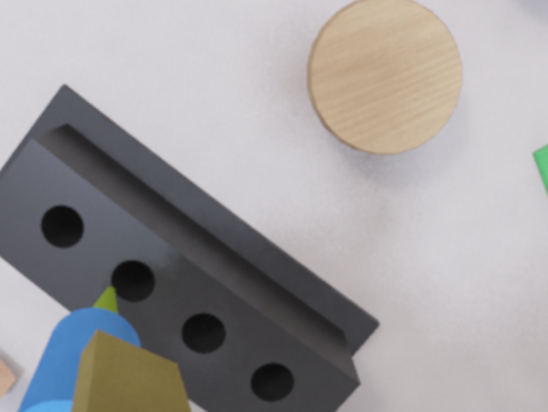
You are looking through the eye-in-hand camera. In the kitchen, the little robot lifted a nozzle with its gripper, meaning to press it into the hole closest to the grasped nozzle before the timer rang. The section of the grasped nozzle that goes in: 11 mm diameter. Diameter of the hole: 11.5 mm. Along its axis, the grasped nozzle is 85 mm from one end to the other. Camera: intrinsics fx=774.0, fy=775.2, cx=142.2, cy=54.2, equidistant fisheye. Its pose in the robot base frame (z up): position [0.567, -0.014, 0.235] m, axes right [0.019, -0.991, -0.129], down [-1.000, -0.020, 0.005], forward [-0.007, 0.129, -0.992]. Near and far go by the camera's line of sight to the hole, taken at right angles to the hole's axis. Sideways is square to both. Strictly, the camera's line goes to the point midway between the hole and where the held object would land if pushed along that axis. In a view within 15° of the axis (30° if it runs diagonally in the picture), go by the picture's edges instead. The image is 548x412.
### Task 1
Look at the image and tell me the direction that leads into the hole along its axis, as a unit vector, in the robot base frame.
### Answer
[0.00, 0.00, -1.00]
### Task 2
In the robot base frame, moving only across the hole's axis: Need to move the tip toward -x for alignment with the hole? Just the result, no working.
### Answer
No
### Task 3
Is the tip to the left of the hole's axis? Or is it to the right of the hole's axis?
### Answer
Left
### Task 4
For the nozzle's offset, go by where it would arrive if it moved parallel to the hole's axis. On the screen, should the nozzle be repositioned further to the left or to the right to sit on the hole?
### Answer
It should be repositioned further to the right.
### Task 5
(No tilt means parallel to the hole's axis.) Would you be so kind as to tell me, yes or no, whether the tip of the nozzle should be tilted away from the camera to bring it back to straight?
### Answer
No
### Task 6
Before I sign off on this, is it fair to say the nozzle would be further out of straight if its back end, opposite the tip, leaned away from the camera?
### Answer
No
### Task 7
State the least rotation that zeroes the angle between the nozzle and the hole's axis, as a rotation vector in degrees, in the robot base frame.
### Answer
[-5, 0, 0]
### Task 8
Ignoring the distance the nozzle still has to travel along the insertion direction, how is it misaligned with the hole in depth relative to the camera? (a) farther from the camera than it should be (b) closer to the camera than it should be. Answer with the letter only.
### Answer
a
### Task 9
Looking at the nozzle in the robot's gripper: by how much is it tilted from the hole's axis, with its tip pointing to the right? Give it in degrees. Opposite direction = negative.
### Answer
-5
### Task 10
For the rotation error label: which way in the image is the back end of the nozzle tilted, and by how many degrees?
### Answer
Right, 5°
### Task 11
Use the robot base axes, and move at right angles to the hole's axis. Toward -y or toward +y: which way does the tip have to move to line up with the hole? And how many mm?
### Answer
5 mm -y
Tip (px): (110, 290)
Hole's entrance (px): (132, 281)
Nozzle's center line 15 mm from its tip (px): (105, 310)
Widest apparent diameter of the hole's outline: 45 px
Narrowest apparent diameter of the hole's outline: 42 px
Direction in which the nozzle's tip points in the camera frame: [0.04, 0.00, 1.00]
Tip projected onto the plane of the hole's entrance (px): (112, 286)
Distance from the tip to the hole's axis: 5 mm
